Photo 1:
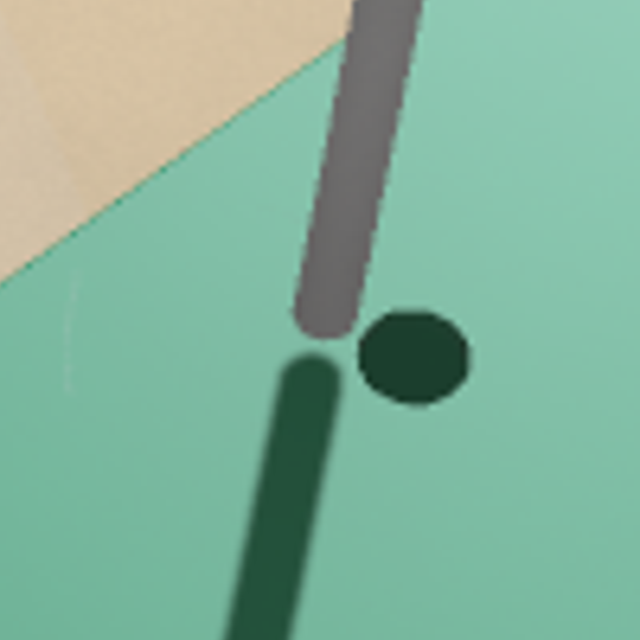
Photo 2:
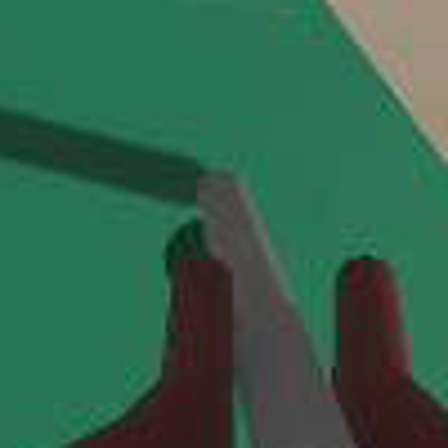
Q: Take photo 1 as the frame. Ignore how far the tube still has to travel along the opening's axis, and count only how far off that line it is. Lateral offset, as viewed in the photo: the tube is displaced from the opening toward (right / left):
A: Left
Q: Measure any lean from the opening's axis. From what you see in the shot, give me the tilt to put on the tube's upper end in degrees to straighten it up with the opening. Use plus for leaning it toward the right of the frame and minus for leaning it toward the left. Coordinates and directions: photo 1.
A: -2°
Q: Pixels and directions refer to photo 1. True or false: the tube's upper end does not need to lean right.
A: true
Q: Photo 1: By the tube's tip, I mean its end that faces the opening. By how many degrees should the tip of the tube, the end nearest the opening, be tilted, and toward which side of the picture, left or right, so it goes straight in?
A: 2° to the right
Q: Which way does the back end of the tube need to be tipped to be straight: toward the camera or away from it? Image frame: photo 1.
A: The back end needs to be tipped toward the camera.
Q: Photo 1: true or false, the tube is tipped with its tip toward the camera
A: true
